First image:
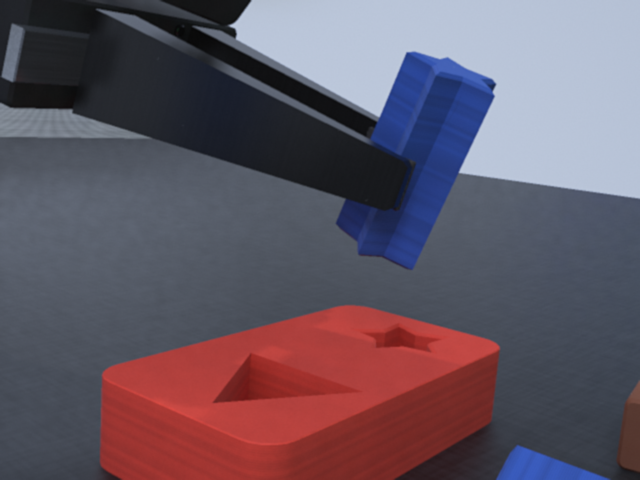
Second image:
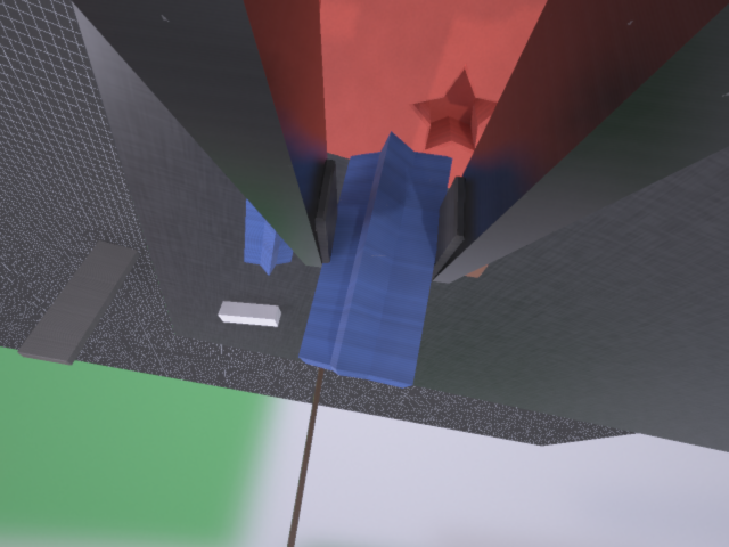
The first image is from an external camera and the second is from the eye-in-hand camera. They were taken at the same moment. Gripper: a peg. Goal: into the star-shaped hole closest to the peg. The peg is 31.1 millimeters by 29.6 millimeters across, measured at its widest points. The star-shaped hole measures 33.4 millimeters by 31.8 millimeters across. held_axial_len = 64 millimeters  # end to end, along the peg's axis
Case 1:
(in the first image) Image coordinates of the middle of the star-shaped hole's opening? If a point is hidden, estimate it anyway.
(401, 337)

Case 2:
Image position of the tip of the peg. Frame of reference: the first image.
(378, 246)

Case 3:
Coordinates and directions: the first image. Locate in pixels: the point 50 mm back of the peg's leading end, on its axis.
(438, 111)

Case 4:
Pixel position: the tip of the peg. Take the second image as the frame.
(402, 163)

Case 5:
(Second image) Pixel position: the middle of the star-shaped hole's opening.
(455, 119)

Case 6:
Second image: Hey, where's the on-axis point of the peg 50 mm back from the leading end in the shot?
(368, 322)

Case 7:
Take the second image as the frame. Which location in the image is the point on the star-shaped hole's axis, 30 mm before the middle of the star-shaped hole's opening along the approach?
(461, 169)

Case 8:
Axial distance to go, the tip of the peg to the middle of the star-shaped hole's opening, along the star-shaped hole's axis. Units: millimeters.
36.3 mm

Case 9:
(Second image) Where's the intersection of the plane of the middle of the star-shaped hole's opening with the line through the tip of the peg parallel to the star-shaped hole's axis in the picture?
(405, 103)

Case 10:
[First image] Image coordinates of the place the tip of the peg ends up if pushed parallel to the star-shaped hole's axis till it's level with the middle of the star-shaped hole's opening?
(369, 348)

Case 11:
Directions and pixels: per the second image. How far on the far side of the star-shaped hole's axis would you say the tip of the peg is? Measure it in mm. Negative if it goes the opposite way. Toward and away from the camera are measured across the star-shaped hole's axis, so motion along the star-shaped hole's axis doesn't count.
-9.2

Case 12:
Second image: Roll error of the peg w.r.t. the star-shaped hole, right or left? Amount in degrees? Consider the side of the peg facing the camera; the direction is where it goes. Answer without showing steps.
Left, 11°

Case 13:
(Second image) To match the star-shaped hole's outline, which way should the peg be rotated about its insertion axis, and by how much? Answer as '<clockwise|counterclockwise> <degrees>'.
clockwise 11

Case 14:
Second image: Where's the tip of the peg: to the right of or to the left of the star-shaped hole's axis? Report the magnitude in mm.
Left, 18.3 mm

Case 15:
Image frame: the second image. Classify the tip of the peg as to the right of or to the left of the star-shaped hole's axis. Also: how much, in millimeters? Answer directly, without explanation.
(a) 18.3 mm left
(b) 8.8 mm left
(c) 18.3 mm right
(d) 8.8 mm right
a

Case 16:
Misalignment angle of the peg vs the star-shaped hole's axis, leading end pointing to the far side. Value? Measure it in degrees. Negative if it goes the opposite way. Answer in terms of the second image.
-19

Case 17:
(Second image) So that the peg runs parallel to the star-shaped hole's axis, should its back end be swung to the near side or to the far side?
Near side

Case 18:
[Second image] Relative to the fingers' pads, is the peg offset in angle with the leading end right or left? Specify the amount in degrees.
Right, 6°

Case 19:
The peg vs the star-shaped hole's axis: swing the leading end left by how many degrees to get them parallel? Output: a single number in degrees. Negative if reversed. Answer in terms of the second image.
+11

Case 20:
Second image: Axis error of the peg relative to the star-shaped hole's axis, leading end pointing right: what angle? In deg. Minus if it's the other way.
+11
